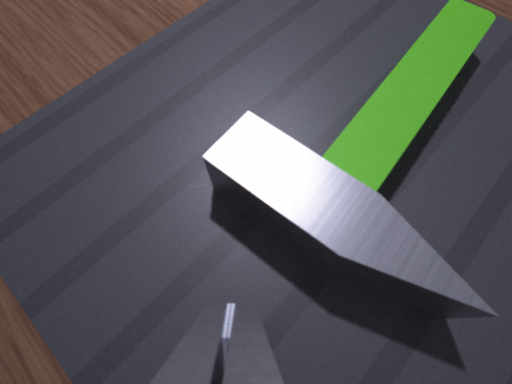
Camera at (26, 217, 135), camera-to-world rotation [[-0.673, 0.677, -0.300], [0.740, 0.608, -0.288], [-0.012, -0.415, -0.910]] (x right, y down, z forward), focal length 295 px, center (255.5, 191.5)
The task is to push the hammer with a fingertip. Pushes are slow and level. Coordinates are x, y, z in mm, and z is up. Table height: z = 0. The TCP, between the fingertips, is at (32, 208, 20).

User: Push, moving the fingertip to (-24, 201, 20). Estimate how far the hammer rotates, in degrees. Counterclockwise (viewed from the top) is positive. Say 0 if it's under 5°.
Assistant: 0

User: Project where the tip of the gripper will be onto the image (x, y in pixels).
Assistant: (311, 201)
